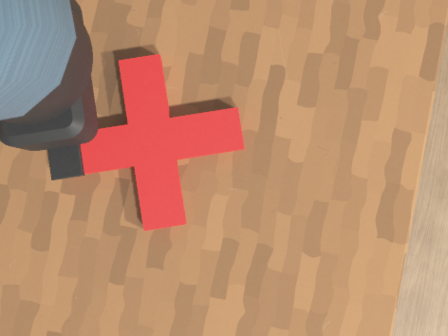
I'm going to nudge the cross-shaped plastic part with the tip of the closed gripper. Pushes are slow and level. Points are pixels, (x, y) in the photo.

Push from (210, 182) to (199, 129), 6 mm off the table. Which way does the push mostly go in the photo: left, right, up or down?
up

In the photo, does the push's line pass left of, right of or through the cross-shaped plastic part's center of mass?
Right of it

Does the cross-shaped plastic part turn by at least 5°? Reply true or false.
true
